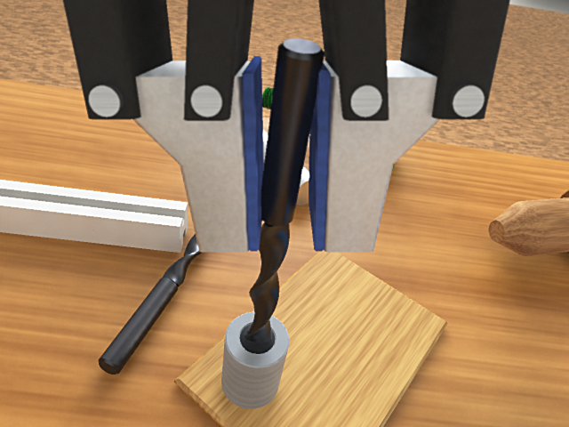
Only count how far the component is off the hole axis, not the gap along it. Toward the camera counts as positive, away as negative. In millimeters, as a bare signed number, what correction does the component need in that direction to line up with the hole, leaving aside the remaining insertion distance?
-0.7
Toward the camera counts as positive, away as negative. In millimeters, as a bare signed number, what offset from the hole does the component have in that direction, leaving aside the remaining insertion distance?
0.7
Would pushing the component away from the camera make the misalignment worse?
No
